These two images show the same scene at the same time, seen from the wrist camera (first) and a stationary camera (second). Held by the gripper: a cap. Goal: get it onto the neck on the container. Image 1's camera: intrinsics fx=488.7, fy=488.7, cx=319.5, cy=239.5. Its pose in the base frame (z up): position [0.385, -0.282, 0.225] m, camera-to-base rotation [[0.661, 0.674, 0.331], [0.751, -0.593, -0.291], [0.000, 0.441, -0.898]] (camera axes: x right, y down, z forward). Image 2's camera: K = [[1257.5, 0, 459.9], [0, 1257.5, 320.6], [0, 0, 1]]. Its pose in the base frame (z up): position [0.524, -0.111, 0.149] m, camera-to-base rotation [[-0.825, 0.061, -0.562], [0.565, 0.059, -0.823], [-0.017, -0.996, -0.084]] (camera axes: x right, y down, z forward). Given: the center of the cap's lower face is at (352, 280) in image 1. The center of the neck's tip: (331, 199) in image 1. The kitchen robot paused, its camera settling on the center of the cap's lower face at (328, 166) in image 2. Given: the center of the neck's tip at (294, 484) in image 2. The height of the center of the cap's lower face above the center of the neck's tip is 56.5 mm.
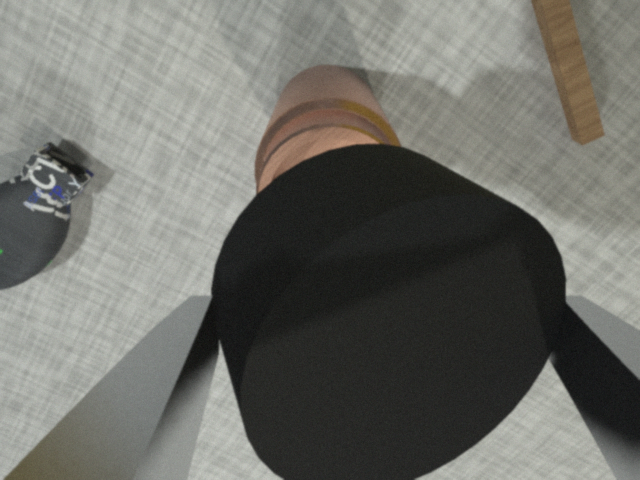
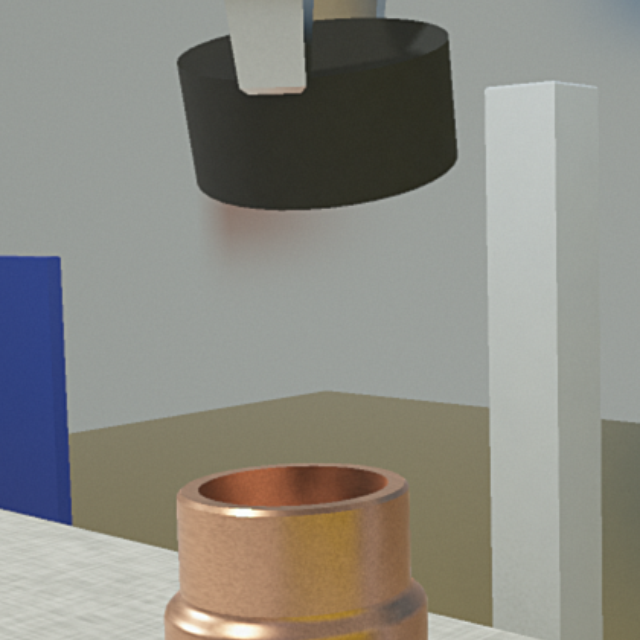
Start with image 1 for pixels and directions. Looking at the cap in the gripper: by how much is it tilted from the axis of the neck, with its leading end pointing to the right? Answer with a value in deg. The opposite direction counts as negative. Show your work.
Leading end at (352, 280)
20 mm back along its center line: (415, 359)
If it were straight, that would be at (362, 363)
The difference has a component of 54.3 px to the right
At about 8.0 px/mm, that's 54.3 / 8.0 = 6.8 mm
Its tail end leans asin(6.8 / 20) = 20° that way, so its leading end points to the left
Answer: -20
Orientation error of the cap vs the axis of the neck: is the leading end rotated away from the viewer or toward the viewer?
Toward
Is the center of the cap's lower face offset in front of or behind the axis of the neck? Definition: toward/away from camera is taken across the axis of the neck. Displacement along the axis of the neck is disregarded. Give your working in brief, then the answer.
Image 1: leading end at (352, 280), neck at (331, 199)
Image 2: leading end at (328, 166), neck at (294, 484)
Let g be the gap along the axis, d the offset away from image 1's camera, and s the offset to the right in image 1
s ≈ 2.9 mm
In image 1 it looks 13.2 mm out along the axis: 0.37 g + 0.93 d - 0.03 s = 13.2
In image 2 it looks 54.4 mm out along the axis: 0.98 g + 0.03 d - 0.2 s = 54.4
Solving: g = 56.4 mm, d = -8.1 mm
Answer: In front
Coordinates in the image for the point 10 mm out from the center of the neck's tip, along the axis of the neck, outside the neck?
(332, 214)
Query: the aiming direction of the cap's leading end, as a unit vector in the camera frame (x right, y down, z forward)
[-0.34, -0.43, 0.84]
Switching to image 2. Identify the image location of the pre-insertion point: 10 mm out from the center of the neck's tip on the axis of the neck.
(292, 429)
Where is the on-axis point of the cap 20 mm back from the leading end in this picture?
(314, 51)
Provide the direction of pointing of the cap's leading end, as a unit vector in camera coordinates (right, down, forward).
[0.07, 0.91, 0.42]
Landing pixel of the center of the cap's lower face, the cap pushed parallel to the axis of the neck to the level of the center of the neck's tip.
(336, 487)
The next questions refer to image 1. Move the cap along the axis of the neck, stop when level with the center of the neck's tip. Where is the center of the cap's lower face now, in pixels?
(339, 170)
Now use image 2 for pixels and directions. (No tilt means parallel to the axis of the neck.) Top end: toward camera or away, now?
toward
